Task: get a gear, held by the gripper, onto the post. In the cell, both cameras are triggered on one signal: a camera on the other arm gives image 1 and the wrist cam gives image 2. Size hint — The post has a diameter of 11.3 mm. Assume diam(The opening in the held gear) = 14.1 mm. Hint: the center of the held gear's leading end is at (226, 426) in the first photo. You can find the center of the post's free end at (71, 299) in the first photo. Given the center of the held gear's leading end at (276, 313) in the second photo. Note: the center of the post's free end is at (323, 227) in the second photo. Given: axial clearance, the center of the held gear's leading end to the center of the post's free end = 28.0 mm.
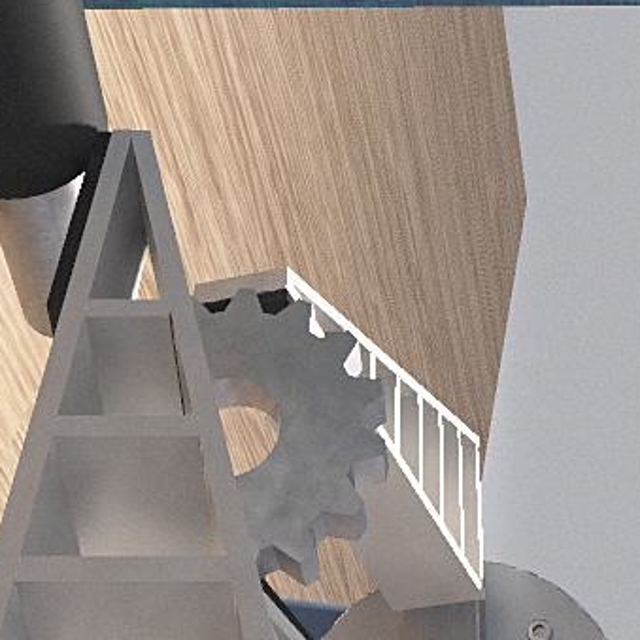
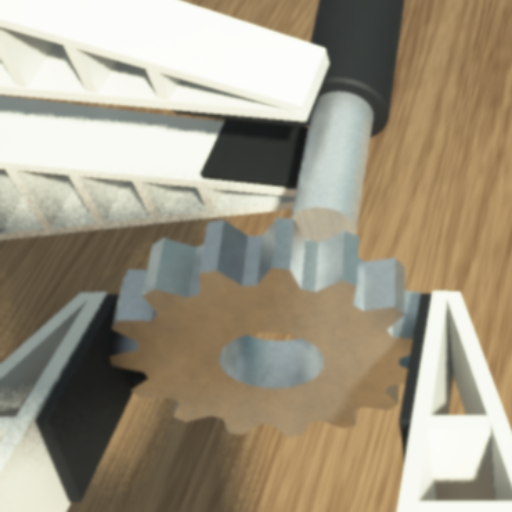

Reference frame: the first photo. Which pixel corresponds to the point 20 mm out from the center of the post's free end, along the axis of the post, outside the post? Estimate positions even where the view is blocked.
(97, 392)

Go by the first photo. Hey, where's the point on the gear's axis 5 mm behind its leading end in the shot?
(231, 443)

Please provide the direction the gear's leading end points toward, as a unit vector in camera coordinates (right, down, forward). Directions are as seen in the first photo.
[-0.03, -0.65, -0.76]

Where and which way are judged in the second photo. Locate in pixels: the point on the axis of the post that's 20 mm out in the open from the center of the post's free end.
(306, 325)

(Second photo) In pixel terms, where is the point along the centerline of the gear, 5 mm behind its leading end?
(274, 342)

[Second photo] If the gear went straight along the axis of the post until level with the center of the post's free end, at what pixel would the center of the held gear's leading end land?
(305, 167)

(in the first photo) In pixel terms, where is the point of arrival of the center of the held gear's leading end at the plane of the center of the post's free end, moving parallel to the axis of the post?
(204, 299)

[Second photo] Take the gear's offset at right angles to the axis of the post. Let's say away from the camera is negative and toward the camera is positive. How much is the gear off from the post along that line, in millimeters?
+15.1 mm

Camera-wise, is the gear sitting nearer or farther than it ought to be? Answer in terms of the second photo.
nearer

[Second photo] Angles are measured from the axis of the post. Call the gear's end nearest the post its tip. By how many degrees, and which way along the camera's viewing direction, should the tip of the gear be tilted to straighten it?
3° toward the camera

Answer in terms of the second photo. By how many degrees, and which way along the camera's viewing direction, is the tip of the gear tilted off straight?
3° away from the camera

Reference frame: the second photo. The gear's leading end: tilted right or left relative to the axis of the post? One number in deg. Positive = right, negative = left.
-4
